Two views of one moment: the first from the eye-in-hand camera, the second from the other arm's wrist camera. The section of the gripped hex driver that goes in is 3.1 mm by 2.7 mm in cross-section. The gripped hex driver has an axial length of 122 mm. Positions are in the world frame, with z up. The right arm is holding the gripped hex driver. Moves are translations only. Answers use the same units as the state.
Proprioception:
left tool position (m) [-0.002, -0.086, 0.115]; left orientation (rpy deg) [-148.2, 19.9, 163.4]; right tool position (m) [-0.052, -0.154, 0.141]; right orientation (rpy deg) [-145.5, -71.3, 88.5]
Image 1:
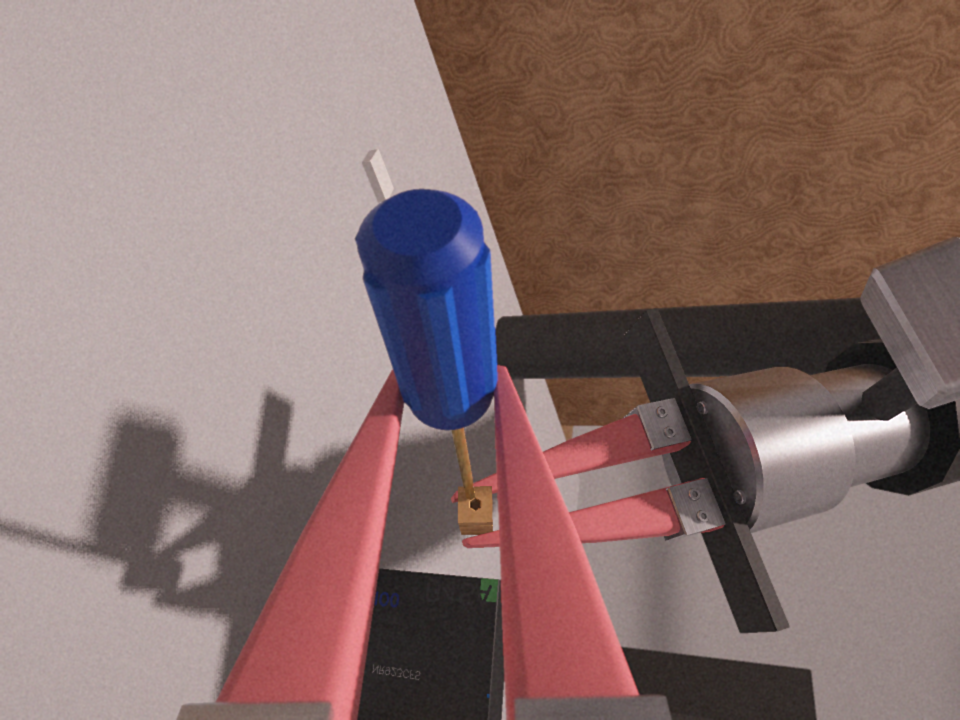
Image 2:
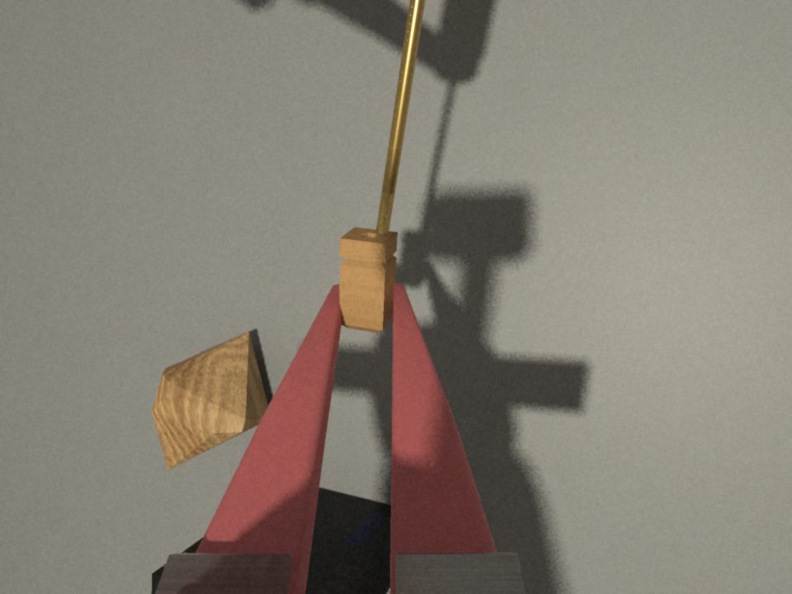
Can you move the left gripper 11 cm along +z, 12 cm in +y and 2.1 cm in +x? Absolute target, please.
[0.019, 0.034, 0.225]
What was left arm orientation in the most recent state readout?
[-148.2, 19.9, 163.4]
